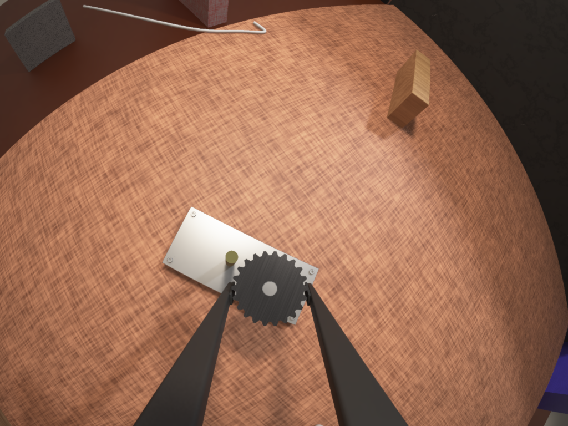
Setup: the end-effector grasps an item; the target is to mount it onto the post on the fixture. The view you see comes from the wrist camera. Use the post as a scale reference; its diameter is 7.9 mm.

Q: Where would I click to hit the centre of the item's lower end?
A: (269, 288)
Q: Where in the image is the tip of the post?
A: (231, 256)
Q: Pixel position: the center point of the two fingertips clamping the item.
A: (269, 287)
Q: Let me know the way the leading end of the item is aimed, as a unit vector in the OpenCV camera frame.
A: [-0.06, 0.30, 0.95]
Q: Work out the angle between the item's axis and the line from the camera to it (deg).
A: 0
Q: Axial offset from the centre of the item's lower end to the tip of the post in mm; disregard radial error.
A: Hard to tell from nearly end-on: roughly 0 to 10 mm. A side view would settle it.
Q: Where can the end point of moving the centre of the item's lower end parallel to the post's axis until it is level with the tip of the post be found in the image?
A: (268, 288)
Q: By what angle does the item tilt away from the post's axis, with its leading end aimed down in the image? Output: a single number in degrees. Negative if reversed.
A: 3
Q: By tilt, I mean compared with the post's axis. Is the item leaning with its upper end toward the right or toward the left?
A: Its upper end is leaning toward the left.
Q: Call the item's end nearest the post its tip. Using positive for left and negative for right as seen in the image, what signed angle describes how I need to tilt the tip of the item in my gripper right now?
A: 10°
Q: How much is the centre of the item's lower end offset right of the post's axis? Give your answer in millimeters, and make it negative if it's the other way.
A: 23
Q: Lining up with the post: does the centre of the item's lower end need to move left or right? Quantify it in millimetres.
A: 23 mm left
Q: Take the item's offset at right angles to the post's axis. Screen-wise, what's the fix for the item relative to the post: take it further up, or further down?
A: Take it further up on the screen.
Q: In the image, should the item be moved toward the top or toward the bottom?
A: Top
